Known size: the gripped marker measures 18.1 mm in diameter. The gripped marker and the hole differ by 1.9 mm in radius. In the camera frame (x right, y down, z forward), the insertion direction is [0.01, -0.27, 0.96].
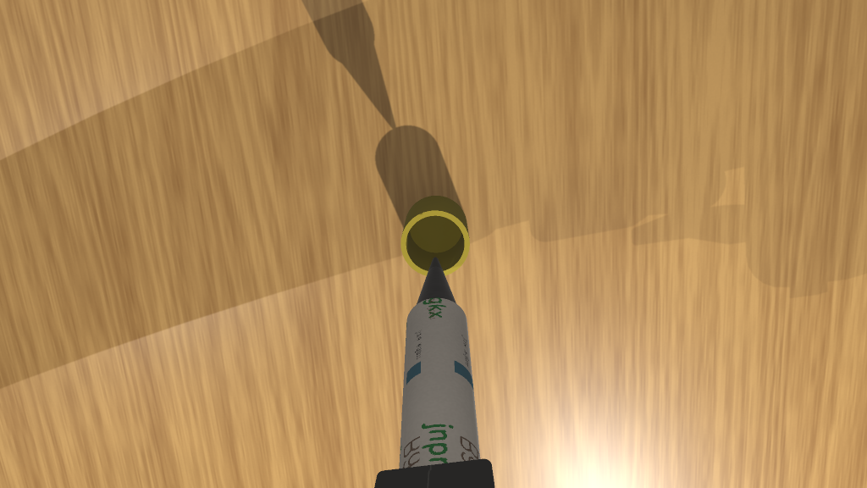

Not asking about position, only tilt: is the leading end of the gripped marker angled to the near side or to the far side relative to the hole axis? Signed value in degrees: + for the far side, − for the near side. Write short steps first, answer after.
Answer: If it were straight, the gripped marker would be seen about 17° from end-on
It's seen about 28° from end-on
Its rear end leans 28 - 17 = 11° to the far side, so its leading end points to the near side
=> -11
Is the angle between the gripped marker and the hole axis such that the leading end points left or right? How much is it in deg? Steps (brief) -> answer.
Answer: Leading end at (435, 259)
50 mm back along its center line: (437, 342)
If it were straight, that would be at (433, 311)
The difference has a component of 5.4 px right
At about 3.54 px/mm, that's 5.4 / 3.54 = 1.5 mm
Its rear end leans asin(1.5 / 50) = 2° that way, so its leading end points left
=> left, 2°
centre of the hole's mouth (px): (435, 244)
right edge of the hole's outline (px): (464, 245)
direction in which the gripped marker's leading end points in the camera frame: [-0.01, -0.45, 0.89]
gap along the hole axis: 14.0 mm
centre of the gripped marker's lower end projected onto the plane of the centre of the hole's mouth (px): (435, 248)
